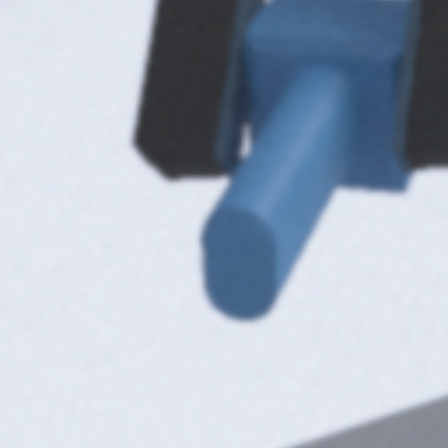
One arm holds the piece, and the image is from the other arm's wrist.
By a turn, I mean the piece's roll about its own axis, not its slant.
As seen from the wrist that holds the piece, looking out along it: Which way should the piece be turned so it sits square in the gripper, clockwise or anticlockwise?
clockwise
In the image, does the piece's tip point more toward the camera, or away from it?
toward
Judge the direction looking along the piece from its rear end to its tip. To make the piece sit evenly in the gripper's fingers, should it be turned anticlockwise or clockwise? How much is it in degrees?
clockwise, 8 degrees
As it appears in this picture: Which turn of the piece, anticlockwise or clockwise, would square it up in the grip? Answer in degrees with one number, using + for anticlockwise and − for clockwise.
8
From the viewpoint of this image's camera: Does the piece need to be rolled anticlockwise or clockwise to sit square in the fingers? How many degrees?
anticlockwise, 8 degrees
